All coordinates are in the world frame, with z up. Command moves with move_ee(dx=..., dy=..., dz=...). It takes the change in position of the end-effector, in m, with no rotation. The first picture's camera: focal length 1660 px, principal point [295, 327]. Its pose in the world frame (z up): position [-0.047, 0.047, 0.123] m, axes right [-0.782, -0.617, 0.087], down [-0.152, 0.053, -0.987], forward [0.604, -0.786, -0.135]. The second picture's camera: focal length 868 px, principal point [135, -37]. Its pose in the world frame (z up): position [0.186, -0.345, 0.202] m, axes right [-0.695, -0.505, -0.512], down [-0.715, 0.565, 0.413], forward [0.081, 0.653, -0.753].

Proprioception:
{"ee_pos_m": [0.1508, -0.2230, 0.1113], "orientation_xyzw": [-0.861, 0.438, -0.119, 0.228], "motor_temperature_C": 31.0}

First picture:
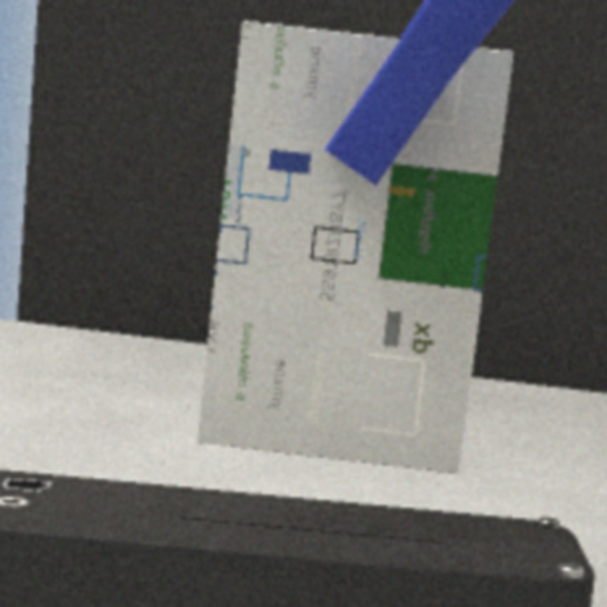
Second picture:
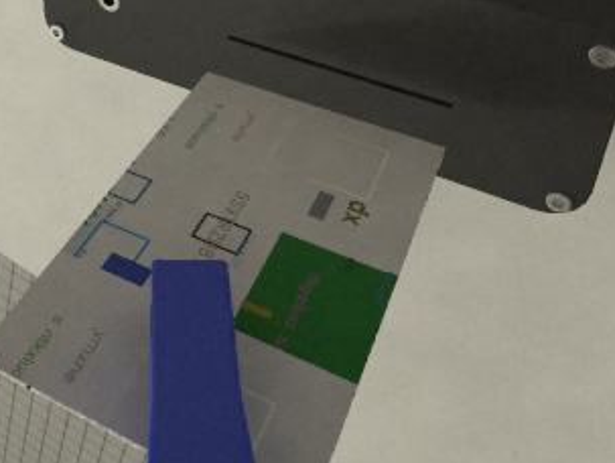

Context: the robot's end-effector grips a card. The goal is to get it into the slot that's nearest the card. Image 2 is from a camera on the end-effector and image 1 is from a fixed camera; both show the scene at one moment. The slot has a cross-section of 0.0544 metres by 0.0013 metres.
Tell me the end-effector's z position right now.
0.1113 m
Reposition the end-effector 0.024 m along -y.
move_ee(dx=0.0000, dy=-0.0240, dz=0.0000)
